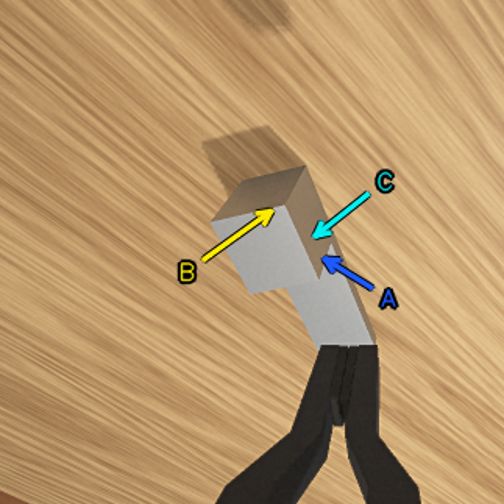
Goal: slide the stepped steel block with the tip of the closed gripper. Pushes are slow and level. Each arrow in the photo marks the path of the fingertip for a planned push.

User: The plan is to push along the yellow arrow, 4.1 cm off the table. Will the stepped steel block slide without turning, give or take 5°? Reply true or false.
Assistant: false
